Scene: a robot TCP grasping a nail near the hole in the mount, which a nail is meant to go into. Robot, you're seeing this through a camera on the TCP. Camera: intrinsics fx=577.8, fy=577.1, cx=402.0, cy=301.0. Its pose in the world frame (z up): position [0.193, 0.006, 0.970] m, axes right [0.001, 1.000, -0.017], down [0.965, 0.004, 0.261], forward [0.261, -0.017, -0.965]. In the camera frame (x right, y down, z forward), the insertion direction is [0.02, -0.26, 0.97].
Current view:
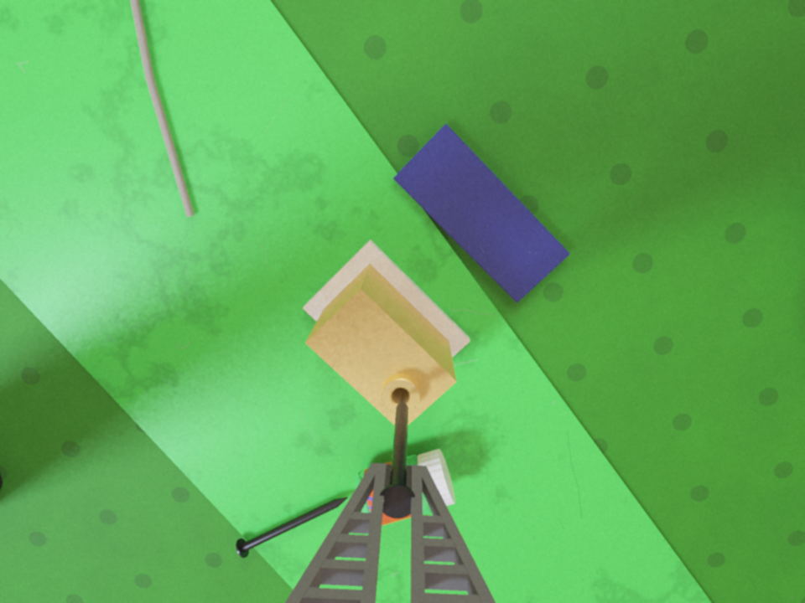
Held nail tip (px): [402, 400]
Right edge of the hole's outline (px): [410, 397]
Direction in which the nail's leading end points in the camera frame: [0.02, -0.26, 0.97]
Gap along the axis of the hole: 3.7 mm
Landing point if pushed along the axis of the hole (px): [402, 396]
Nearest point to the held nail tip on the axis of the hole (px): [400, 400]
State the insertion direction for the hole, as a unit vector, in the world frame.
[0.00, 0.00, -1.00]
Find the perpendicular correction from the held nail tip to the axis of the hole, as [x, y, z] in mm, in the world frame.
[0.0, -0.9, 0.0]
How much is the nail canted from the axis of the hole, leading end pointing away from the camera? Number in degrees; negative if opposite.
0
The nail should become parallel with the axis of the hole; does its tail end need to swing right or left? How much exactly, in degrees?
0°
